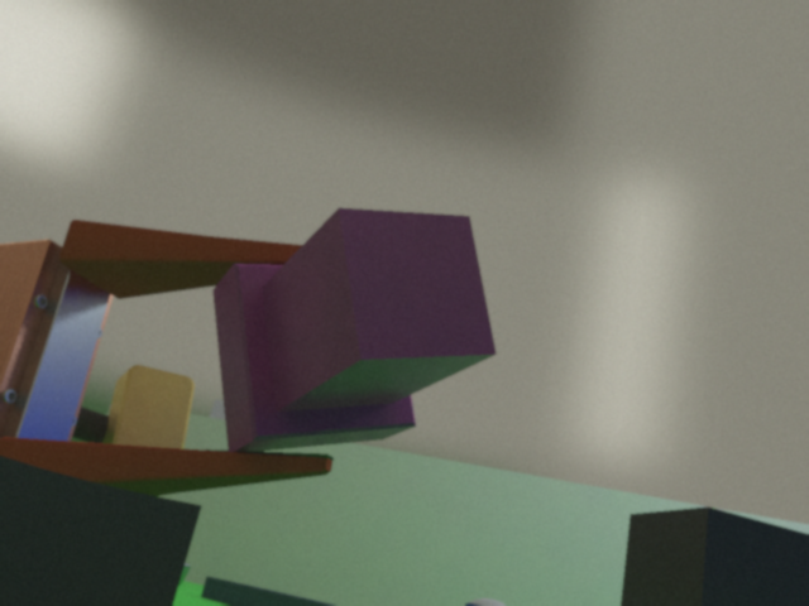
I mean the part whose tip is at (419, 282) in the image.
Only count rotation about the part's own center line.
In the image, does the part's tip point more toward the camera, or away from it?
Toward
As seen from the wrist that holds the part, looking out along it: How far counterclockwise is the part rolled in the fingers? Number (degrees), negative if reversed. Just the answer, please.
-18
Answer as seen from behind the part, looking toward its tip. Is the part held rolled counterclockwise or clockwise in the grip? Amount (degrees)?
Clockwise, 18 degrees
